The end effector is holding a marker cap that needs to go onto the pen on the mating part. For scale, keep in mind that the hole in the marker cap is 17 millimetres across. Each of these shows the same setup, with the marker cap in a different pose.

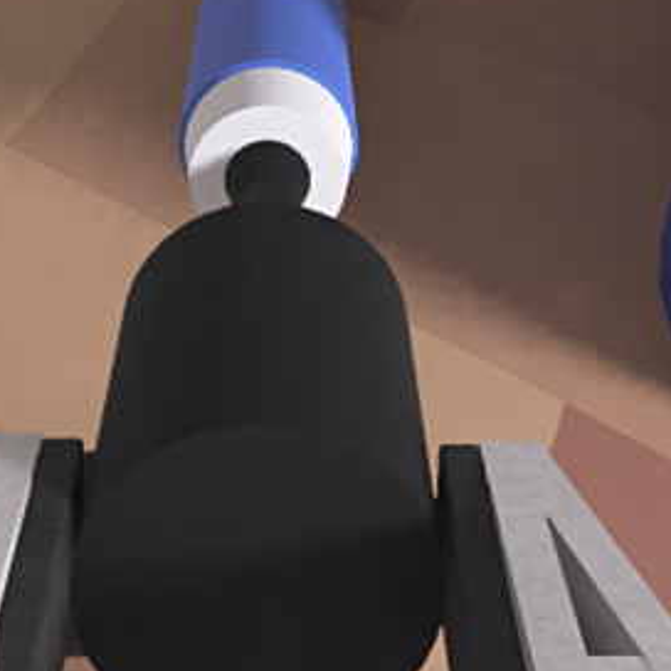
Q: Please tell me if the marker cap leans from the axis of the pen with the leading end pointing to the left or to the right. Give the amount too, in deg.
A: 0°
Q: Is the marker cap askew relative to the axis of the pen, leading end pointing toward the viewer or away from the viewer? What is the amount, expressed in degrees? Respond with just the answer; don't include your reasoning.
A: 0°
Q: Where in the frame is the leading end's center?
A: [265, 332]
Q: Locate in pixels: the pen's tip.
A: [267, 205]
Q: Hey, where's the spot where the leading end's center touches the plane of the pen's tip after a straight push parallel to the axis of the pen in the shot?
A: [268, 205]
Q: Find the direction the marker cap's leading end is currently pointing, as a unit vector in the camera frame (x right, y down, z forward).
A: [-0.02, -0.30, 0.95]

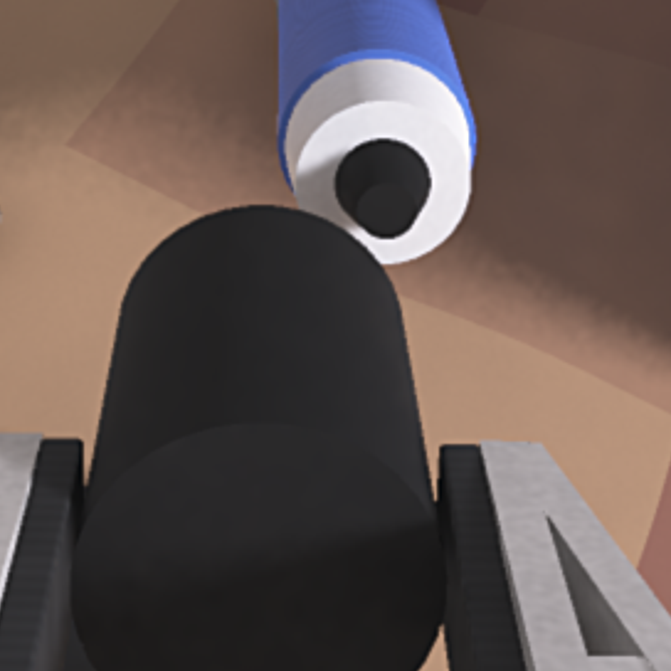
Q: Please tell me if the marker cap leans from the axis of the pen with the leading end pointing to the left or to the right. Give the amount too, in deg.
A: Left, 1°
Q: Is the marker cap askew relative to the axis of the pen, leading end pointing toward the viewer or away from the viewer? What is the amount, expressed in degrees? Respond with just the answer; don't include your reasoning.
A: Away, 1°
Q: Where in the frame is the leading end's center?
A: [260, 336]
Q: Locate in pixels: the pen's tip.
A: [386, 211]
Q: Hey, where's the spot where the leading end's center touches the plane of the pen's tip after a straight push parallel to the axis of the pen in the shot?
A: [262, 281]
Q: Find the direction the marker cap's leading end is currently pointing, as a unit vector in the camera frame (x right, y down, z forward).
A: [-0.03, -0.29, 0.96]

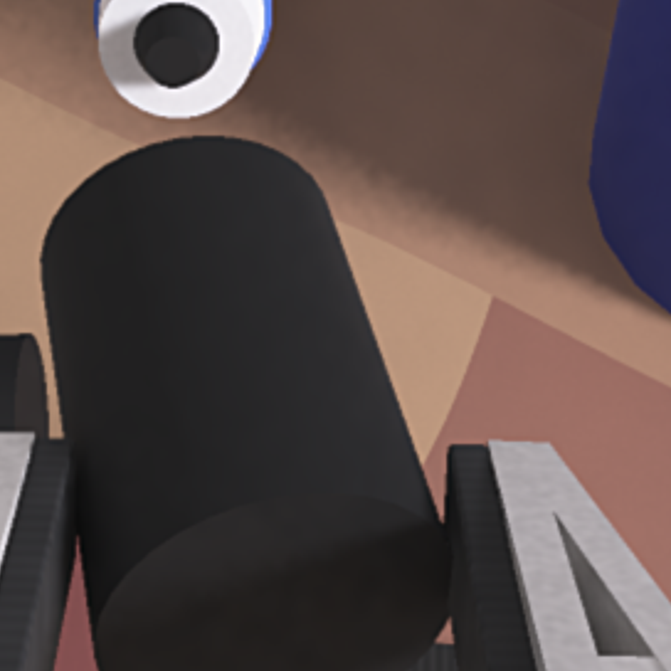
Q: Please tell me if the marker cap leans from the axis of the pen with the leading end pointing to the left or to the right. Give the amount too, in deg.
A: Left, 15°
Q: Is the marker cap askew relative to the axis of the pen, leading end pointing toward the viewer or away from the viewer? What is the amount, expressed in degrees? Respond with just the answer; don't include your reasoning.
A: Toward, 16°
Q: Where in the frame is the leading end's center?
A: [188, 250]
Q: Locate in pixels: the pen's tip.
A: [172, 63]
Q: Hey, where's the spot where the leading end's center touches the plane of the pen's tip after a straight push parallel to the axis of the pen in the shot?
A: [206, 107]
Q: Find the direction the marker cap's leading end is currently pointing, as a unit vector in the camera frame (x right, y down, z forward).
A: [-0.22, -0.57, 0.79]

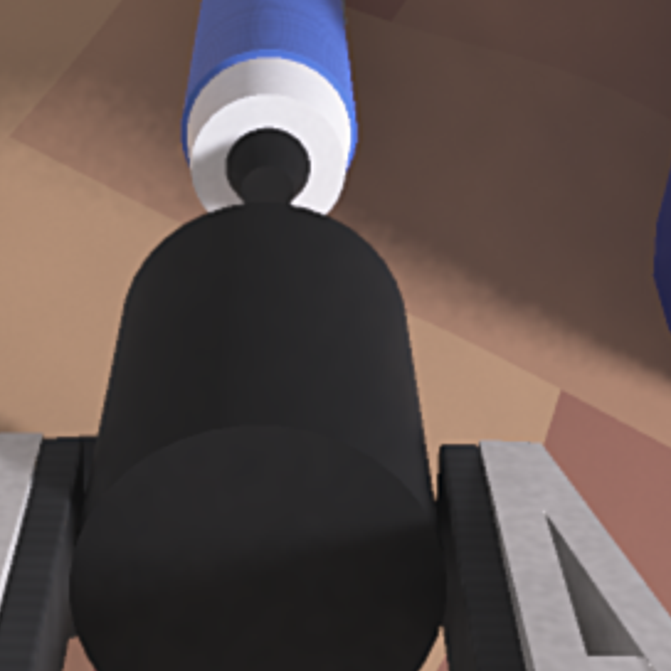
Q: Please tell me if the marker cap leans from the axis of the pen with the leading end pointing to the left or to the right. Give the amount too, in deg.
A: 0°
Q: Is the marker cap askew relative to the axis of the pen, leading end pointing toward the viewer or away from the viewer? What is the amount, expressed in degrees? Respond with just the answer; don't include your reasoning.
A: 0°
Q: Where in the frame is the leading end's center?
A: [264, 333]
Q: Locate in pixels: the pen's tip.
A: [267, 191]
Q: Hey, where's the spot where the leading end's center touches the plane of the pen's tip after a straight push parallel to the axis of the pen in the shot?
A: [267, 191]
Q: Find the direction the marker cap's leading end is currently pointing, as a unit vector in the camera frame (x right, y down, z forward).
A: [-0.02, -0.30, 0.95]

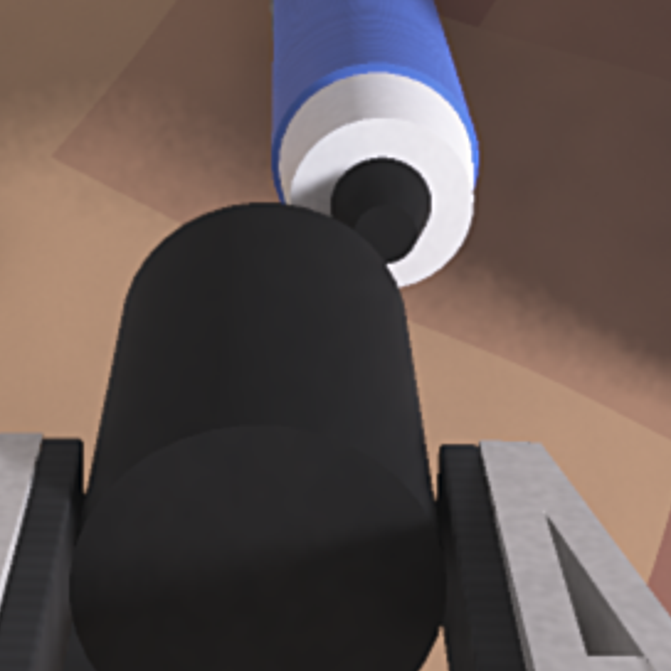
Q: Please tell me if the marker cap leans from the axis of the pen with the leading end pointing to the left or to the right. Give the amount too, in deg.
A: 0°
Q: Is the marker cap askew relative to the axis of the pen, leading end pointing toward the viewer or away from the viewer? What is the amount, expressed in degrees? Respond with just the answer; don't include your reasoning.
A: 0°
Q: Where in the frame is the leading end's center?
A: [264, 333]
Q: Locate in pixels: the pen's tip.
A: [385, 234]
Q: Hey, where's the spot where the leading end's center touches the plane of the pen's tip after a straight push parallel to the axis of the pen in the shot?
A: [264, 316]
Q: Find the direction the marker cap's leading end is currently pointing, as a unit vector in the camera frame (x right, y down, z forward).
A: [-0.02, -0.30, 0.95]

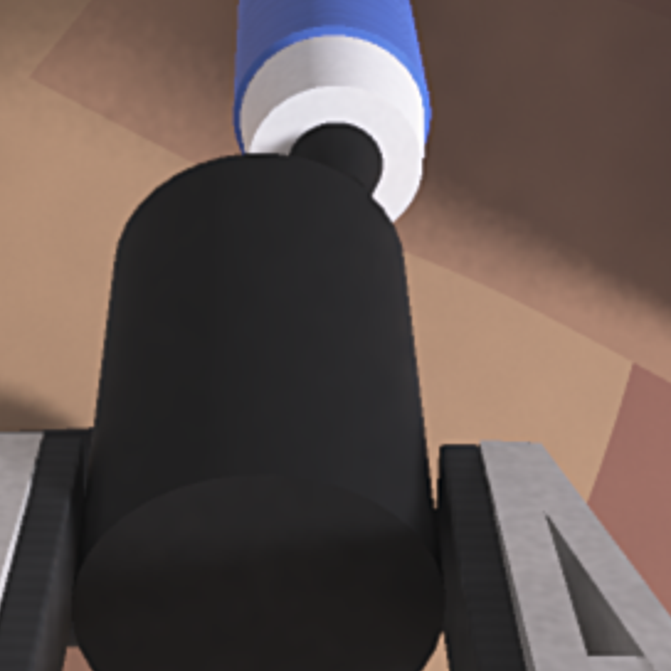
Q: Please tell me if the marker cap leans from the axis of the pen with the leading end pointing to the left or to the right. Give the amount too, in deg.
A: 0°
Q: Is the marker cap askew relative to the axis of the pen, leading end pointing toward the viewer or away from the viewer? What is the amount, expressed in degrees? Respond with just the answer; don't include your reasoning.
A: Toward, 7°
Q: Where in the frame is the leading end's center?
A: [259, 272]
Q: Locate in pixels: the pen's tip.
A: [337, 198]
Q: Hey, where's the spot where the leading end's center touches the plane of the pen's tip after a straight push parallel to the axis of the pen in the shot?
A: [260, 199]
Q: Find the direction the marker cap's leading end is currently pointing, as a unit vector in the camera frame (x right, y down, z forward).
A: [-0.03, -0.50, 0.87]
